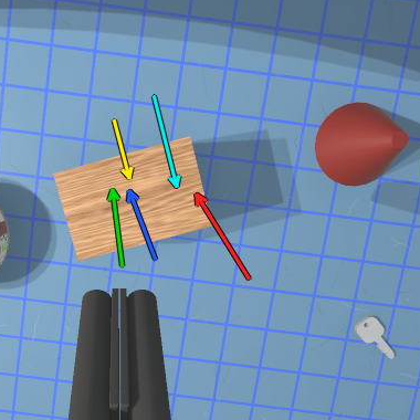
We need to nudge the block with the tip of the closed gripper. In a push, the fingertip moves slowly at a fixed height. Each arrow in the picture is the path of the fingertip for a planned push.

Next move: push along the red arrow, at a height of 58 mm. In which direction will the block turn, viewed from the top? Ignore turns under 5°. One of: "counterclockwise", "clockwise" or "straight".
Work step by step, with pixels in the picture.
The push goes from (248, 278) to (196, 194).
In the picture, it goes mostly up.
The center of mass is at (131, 196).
The push's line passes right of the center of mass.
Pushing up, right of the center of mass, turns it counterclockwise.
Answer: counterclockwise
